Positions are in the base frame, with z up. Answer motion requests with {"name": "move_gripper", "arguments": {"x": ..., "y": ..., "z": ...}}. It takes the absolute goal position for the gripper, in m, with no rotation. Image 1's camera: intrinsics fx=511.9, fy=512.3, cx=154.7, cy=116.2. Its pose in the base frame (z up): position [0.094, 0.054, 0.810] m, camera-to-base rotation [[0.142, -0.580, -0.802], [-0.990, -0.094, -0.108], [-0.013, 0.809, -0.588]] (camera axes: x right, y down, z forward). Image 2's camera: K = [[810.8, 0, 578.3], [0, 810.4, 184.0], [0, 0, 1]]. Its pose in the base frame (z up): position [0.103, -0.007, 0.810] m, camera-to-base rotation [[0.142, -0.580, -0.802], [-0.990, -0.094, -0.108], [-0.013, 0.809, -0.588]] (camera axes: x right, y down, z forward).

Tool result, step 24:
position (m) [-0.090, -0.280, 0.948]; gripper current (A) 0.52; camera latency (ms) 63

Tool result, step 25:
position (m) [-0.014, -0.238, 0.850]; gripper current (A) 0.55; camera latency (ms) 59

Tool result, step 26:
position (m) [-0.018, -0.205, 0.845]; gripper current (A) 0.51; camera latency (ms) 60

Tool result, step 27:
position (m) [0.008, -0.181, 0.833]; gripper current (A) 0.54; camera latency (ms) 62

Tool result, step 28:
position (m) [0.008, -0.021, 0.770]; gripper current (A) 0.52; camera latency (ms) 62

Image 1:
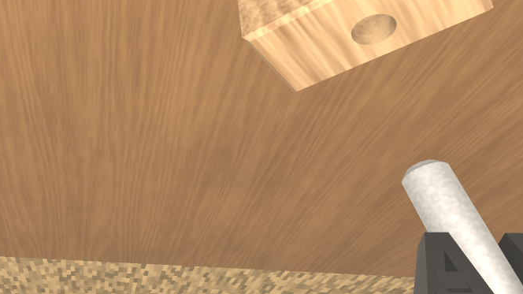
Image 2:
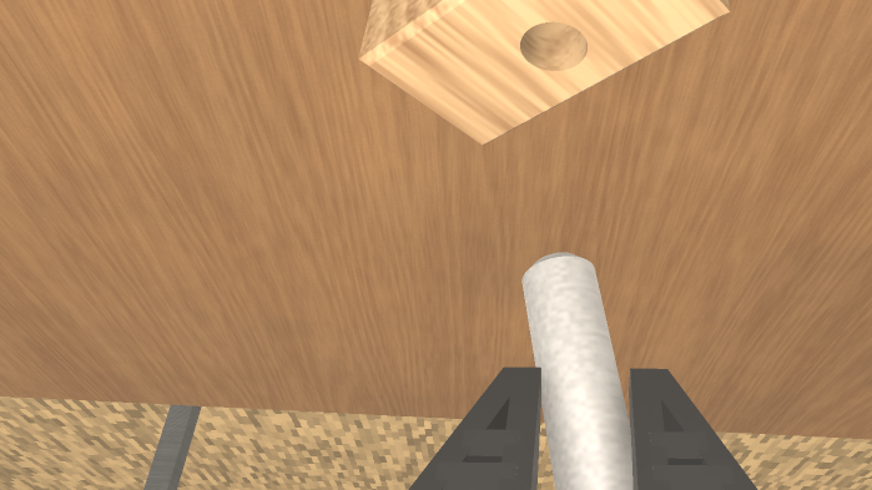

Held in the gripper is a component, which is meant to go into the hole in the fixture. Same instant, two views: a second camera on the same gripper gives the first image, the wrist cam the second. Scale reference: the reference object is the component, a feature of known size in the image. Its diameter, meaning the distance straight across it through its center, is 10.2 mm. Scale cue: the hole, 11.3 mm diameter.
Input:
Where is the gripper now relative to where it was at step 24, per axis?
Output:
[0.098, 0.259, -0.178]
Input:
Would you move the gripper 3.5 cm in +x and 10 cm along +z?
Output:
{"name": "move_gripper", "arguments": {"x": 0.043, "y": -0.021, "z": 0.870}}
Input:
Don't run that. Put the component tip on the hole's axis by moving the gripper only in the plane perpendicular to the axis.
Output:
{"name": "move_gripper", "arguments": {"x": 0.010, "y": -0.019, "z": 0.770}}
